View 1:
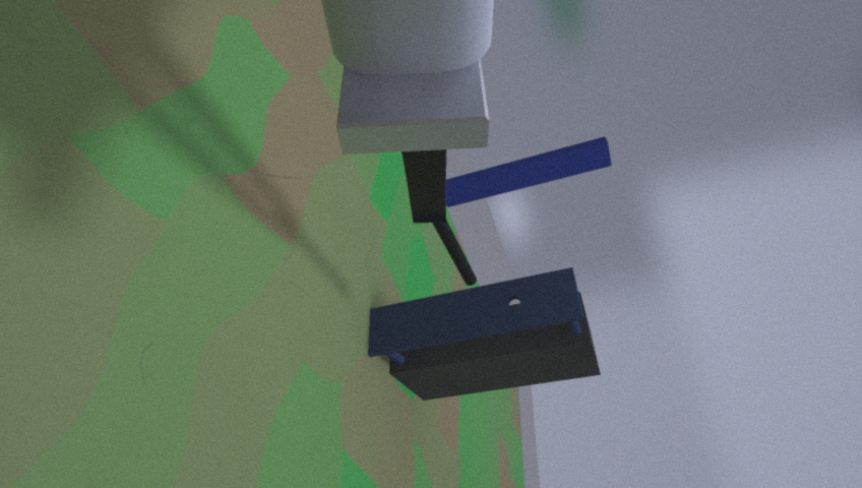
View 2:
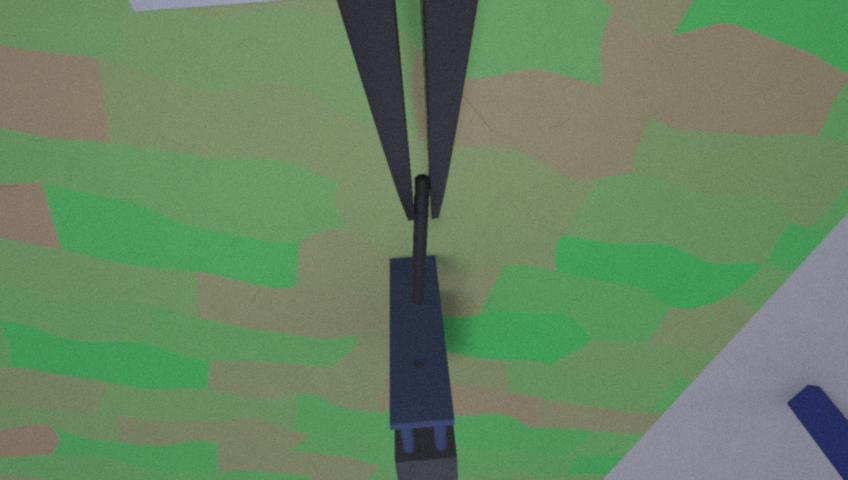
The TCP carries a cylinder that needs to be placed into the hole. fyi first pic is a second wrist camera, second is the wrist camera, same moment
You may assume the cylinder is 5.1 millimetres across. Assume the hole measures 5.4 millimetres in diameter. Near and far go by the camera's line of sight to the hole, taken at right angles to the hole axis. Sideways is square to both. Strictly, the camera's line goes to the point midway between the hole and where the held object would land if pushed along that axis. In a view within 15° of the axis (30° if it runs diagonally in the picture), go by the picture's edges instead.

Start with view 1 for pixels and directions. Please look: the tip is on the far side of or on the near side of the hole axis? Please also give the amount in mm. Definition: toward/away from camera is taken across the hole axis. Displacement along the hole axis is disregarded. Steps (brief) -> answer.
View 1: tip at [471, 281], hole at [513, 302]
View 2: tip at [417, 302], hole at [419, 362]
Let g be the gap along the axis, d the offset away from view 1's camera, and s the offset to the right in view 1
s ≈ -11.3 mm
In view 1 it looks 14.9 mm out along the axis: 0.48 g + 0.88 d + 0.05 s = 14.9
In view 2 it looks 1.6 mm across the axis (right is positive): 0.95 d + 0.32 s = 1.6
Solving: g = 22.2 mm, d = 5.5 mm
Final answer: 5.5 mm to the far side
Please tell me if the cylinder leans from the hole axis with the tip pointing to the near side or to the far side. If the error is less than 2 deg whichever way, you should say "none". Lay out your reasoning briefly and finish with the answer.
If it were straight, the cylinder would be seen about 33° from end-on
It's seen about 38° from end-on
Its rear end leans 38 - 33 = 5° to the far side, so its tip points to the near side
Final answer: Near side
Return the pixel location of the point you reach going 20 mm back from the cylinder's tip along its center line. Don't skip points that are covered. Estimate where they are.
[456, 252]
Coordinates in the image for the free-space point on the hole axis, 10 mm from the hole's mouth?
[508, 291]
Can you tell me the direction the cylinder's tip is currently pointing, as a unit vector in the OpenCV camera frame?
[0.35, 0.60, 0.72]
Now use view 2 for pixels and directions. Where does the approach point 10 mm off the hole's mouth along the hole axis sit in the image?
[418, 346]
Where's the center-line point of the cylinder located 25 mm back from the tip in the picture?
[419, 253]
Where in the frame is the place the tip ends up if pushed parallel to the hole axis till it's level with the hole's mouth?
[421, 339]
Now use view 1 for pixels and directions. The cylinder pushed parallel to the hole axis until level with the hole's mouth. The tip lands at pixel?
[485, 305]
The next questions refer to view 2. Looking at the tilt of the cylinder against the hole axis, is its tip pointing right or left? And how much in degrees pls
5 deg left
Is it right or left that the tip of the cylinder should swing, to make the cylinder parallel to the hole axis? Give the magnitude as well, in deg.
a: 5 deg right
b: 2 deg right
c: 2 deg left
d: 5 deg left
a
